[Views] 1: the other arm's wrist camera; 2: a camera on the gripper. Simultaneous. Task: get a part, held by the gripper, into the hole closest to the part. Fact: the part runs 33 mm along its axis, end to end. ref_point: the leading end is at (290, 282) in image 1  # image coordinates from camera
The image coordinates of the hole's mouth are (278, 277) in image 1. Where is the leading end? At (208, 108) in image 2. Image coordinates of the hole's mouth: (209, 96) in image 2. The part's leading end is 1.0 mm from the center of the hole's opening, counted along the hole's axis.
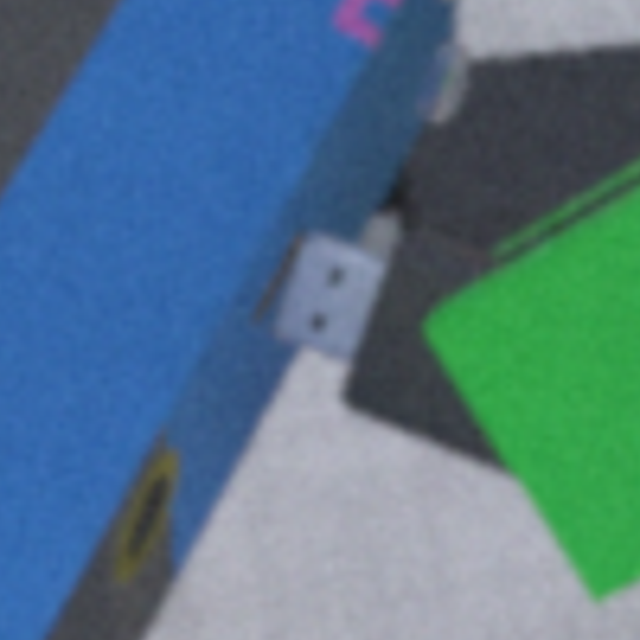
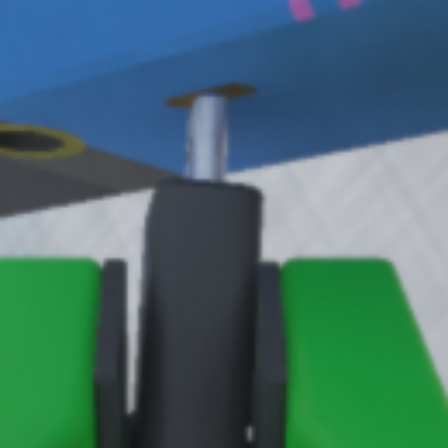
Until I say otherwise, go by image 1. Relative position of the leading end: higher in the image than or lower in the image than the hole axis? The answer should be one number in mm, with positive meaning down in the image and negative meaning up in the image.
0
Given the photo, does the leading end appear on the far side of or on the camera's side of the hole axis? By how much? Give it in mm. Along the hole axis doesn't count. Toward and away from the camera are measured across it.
0 mm
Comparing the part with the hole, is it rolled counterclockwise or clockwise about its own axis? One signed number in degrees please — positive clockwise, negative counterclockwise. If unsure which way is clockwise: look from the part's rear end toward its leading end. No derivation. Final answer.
-39.2
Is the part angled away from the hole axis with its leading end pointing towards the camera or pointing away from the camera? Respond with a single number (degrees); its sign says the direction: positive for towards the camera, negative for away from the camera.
-0.4
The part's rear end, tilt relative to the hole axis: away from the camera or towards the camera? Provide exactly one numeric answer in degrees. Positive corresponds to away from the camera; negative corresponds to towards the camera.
-0.4
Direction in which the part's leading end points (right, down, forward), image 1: [-0.90, -0.37, 0.23]
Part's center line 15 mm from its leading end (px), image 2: (196, 307)
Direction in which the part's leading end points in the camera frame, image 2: [0.06, -1.00, 0.07]
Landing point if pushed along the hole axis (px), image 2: (209, 96)
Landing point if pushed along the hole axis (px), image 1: (278, 277)
